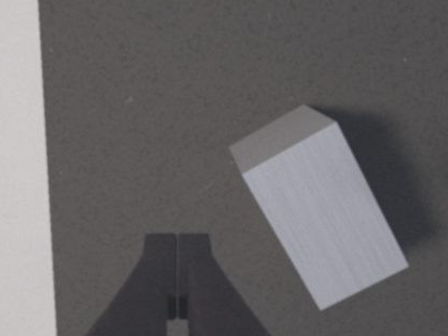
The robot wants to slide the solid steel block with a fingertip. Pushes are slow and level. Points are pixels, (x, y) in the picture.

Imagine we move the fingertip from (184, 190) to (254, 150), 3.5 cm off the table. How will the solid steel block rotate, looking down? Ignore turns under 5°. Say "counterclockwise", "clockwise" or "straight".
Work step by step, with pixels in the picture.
In the picture, it goes mostly right.
The center of mass is at (311, 201).
The push's line passes above the center of mass.
Pushing right, above the center of mass, turns it clockwise.
Answer: clockwise
